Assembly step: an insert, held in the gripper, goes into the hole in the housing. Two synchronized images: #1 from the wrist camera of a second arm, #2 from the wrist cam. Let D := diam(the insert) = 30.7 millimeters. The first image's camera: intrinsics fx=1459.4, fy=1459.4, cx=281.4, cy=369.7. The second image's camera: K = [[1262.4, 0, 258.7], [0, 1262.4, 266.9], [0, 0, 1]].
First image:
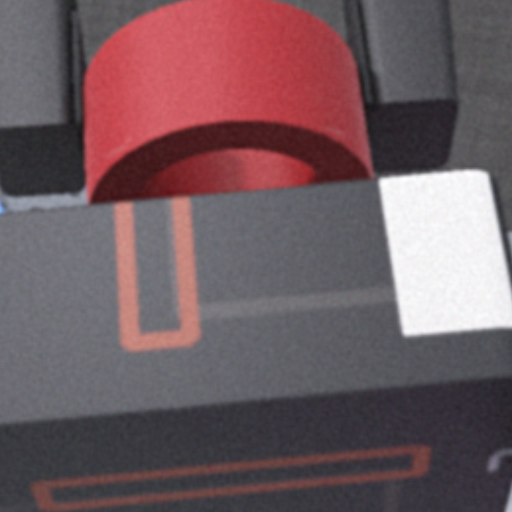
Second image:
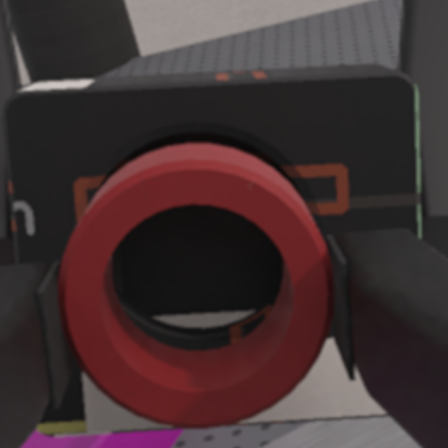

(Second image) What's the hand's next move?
It's lined up and straight, so guide it straight in.
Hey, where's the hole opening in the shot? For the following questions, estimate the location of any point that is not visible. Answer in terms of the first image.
[242, 315]
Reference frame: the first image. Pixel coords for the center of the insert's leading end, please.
[232, 210]
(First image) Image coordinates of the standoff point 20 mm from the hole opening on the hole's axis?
[227, 158]
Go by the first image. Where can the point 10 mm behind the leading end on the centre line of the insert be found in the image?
[225, 136]
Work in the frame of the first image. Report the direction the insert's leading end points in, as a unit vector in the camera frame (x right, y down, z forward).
[0.09, 0.87, -0.48]
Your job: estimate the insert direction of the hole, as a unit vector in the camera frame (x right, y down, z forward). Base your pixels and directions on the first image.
[0.09, 0.87, -0.48]
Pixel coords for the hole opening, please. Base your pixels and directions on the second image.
[198, 249]
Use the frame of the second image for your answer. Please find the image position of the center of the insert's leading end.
[197, 267]
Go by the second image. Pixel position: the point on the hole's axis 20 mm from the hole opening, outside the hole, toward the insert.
[197, 281]
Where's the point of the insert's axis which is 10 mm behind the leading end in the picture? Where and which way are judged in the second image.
[197, 285]
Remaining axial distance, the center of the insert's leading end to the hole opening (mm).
12.9 mm
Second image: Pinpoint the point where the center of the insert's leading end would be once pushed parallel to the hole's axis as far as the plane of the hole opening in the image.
[198, 247]
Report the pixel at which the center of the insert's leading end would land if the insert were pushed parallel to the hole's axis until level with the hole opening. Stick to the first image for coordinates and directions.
[242, 314]
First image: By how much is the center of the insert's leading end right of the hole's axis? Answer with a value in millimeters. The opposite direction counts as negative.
0.0
